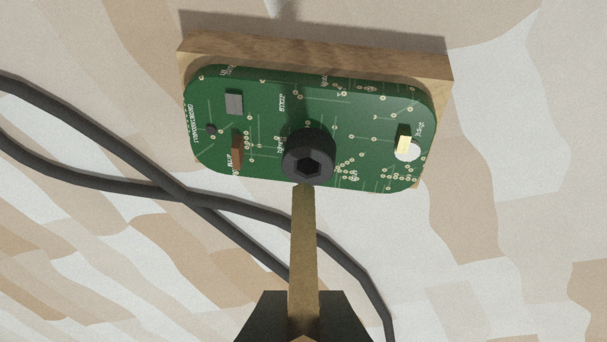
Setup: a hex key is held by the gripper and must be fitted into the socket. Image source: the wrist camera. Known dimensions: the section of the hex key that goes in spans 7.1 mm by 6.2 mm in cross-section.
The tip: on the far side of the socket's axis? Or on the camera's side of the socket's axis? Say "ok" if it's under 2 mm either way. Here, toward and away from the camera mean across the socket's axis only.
ok

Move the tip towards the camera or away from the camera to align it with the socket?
away

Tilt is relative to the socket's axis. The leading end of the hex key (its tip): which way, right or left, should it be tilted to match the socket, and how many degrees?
Right, 5°

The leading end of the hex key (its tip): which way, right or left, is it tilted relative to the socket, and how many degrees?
Left, 5°

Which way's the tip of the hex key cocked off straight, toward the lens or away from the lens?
Away

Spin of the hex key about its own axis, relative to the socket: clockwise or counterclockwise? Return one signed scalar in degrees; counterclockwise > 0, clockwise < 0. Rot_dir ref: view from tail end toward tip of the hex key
4
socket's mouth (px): (307, 168)
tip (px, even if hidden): (303, 191)
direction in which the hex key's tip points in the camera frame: [0.00, -0.55, 0.83]
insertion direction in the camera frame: [0.12, -0.69, 0.71]
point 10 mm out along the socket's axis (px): (303, 192)
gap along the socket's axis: 11.1 mm
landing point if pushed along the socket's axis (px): (307, 164)
